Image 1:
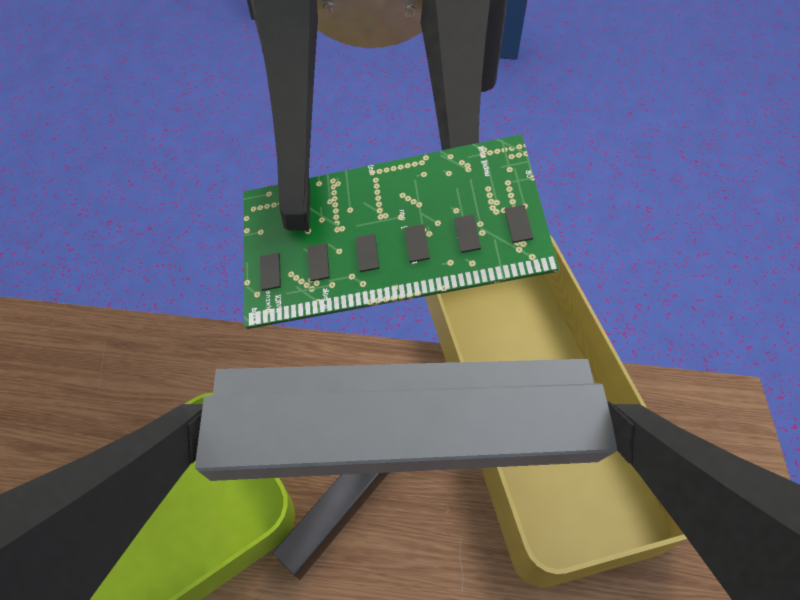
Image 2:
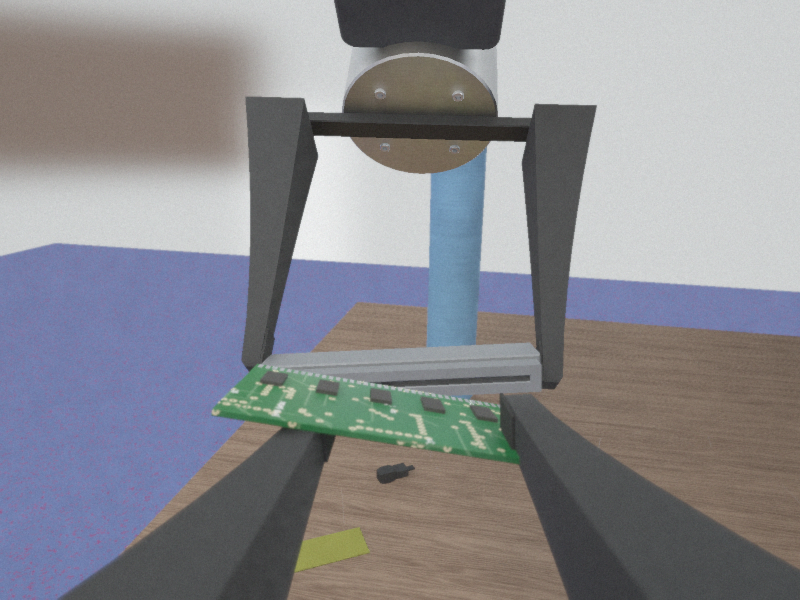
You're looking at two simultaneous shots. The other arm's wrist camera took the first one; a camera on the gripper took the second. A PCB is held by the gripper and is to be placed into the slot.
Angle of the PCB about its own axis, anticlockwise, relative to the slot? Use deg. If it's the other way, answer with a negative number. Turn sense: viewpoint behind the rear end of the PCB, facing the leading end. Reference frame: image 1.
-14
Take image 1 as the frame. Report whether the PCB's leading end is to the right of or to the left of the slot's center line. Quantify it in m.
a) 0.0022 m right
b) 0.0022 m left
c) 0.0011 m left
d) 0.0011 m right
c
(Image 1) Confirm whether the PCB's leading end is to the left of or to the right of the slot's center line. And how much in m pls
left, 0.0011 m
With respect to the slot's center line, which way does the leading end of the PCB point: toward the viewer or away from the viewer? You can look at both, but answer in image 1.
away
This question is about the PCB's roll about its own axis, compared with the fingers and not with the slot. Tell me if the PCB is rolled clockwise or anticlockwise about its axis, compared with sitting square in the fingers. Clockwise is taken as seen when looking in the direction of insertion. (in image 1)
clockwise
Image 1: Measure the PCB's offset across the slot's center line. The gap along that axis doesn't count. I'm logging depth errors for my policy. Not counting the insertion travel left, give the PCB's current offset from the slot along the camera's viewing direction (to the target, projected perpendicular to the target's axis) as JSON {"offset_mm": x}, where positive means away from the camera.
{"offset_mm": -4.2}
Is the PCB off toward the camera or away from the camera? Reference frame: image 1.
toward the camera
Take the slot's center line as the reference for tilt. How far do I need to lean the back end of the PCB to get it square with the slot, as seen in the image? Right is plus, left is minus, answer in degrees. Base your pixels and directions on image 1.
4°
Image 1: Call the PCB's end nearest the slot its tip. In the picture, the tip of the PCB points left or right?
right
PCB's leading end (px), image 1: [398, 300]
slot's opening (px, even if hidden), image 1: [407, 370]
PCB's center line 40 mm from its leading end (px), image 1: [381, 178]
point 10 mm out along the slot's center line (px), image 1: [404, 335]
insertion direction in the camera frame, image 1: [0.06, 0.87, -0.48]
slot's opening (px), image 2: [399, 384]
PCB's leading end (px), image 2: [403, 390]
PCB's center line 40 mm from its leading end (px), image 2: [415, 436]
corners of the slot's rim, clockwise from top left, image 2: [274, 387], [524, 376], [524, 381], [275, 392]
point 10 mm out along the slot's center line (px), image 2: [399, 394]
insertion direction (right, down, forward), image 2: [0.00, -0.16, 0.99]
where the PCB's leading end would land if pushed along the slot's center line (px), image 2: [403, 372]
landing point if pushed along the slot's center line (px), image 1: [402, 364]
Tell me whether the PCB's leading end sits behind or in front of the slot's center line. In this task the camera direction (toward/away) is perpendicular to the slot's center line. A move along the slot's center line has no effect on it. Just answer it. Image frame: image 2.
in front
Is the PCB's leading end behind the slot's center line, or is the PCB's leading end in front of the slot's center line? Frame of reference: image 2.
in front
